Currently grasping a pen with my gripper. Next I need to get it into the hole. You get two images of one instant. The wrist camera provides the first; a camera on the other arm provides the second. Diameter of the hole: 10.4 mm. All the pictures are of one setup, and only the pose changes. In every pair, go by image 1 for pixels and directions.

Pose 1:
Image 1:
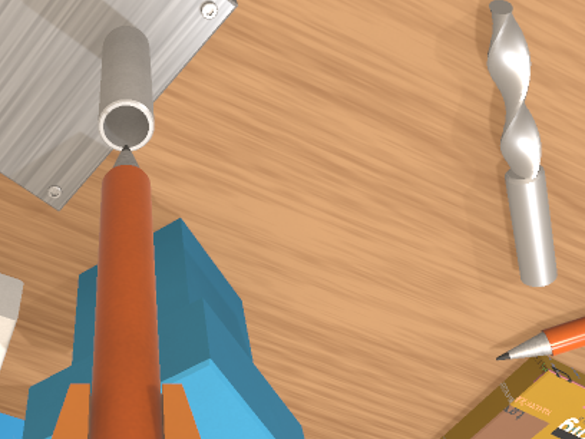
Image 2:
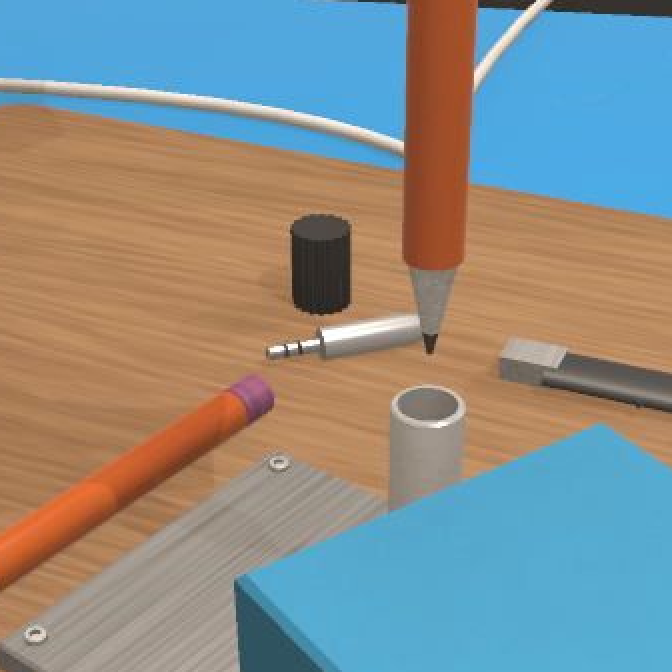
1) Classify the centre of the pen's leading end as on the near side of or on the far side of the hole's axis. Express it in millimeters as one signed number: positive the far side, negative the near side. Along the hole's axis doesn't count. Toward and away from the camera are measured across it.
0

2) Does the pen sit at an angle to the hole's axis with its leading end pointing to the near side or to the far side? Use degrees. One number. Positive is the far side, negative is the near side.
0.0
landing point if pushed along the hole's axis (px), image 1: (126, 126)

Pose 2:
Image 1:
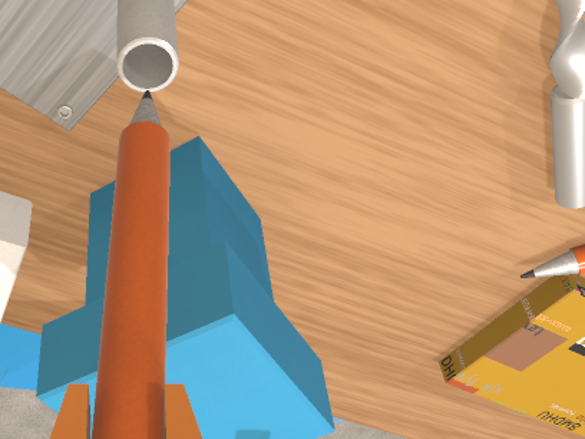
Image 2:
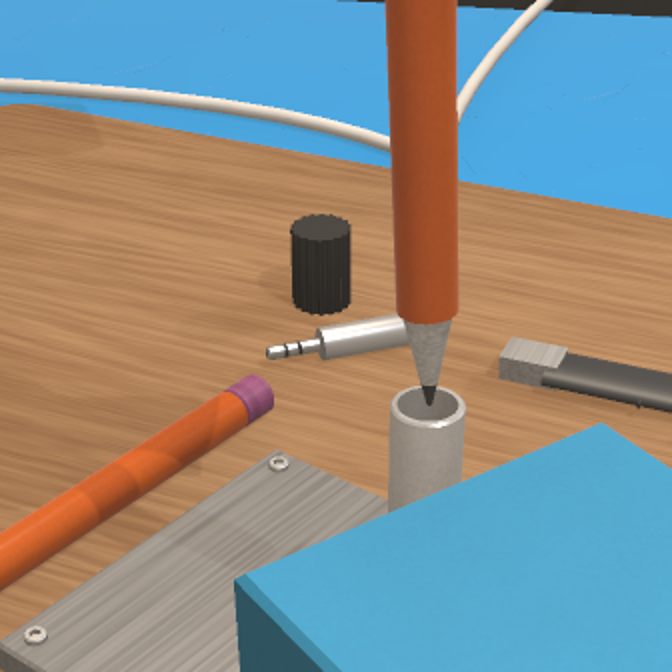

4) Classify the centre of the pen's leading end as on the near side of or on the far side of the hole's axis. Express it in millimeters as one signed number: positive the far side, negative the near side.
4

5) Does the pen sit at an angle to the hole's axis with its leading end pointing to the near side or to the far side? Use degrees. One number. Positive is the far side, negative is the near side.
1.1
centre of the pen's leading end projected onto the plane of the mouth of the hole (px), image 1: (147, 84)

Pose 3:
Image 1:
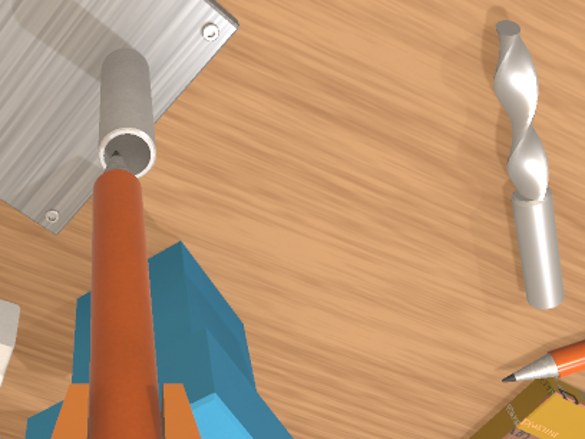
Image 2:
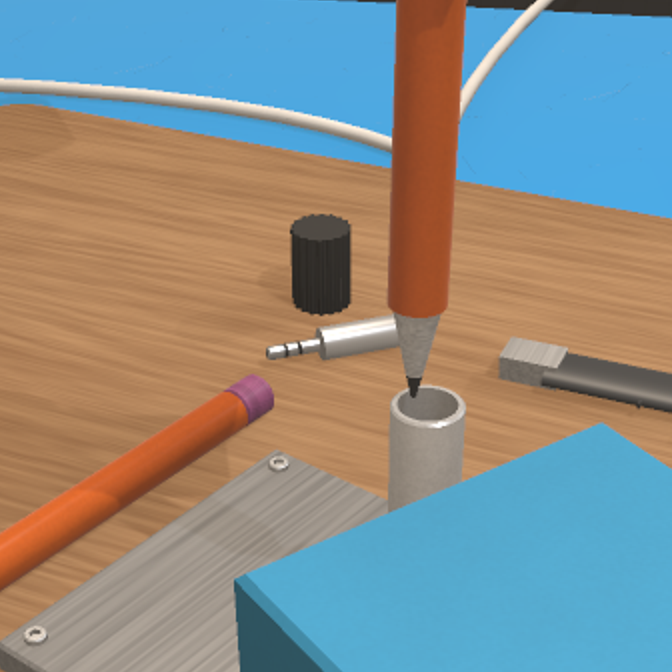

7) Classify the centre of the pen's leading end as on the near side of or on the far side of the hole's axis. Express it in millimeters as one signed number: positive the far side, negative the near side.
-1

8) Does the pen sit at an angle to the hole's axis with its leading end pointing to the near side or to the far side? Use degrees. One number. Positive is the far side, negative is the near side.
0.6
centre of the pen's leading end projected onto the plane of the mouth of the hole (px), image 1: (116, 150)
